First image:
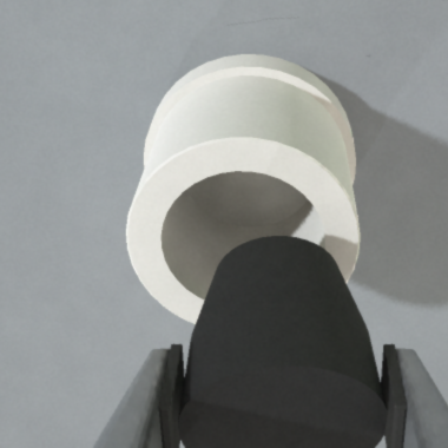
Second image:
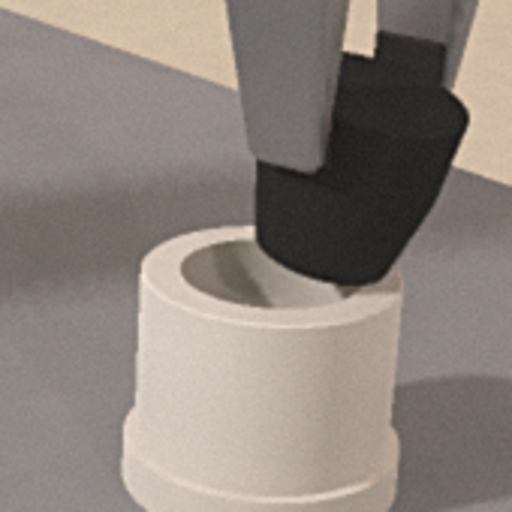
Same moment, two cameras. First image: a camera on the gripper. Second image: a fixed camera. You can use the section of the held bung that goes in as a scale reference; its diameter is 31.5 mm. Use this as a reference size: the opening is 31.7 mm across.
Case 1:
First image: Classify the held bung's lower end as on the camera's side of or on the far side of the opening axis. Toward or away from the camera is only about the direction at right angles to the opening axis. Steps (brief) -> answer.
The first image: leading end at (277, 279), opening at (243, 243)
The second image: leading end at (321, 250), opening at (271, 272)
Let g be the gap along the axis, d the offset away from the first image's camera, and s the offset to the right in the first image
s ≈ 6.9 mm
In the first image it looks 6.3 mm out along the axis: 0.56 g + 0.83 d - 0.04 s = 6.3
In the second image it looks 4.4 mm out along the axis: 0.93 g - 0.22 d + 0.31 s = 4.4
Solving: g = 3.7 mm, d = 5.4 mm
=> Far side
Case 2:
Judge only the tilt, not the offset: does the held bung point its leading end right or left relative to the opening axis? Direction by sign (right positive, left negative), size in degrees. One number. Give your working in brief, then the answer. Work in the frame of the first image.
Leading end at (277, 279)
30 mm back along its center line: (283, 425)
If it were straight, that would be at (275, 398)
The difference has a component of 9.5 px right
At about 6.37 px/mm, that's 9.5 / 6.37 = 1.5 mm
Its tail end leans asin(1.5 / 30) = 3° that way, so its leading end points left
=> -3
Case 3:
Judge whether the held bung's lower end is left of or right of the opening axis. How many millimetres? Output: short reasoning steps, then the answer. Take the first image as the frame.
Leading end at (277, 279), opening at (243, 243)
Gap along the axis ≈ 3.8 mm
Pushed straight in, it lands at (277, 267)
Its miss has a component of 35.3 px right
Scale that way ≈ 5.14 px/mm
Offset = 35.3 / 5.14 = 6.9 mm
=> 6.9 mm right
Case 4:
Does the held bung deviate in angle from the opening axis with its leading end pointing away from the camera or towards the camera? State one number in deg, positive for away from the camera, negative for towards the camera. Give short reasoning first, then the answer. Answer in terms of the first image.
Leading end at (277, 279)
30 mm back along its center line: (283, 425)
If it were straight, that would be at (275, 398)
The difference has a component of 30.6 px away from the camera
At about 4.73 px/mm, that's 30.6 / 4.73 = 6.5 mm
Its tail end leans asin(6.5 / 30) = 13° that way, so its leading end points towards the camera
=> -13
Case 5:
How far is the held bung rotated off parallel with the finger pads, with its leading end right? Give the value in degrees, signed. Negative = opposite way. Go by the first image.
-2
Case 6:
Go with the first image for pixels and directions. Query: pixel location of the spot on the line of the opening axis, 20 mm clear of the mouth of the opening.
(237, 310)
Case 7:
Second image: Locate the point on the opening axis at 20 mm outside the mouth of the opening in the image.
(278, 163)
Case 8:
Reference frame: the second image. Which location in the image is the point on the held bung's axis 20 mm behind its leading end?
(354, 147)
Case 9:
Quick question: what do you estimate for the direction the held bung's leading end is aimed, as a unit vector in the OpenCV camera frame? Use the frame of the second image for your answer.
[-0.21, 0.86, 0.46]
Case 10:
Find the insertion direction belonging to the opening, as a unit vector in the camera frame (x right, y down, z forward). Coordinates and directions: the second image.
[-0.02, 0.93, 0.36]
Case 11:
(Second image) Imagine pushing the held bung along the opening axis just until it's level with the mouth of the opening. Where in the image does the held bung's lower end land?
(319, 270)
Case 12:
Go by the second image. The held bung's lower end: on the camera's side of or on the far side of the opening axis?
Far side
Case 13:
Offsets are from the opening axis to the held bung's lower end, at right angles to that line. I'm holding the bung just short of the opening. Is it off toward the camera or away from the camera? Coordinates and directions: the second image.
It's off away from the camera.
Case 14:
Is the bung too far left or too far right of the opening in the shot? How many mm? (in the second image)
Right, 8.3 mm
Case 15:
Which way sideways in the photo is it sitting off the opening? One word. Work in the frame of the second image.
right
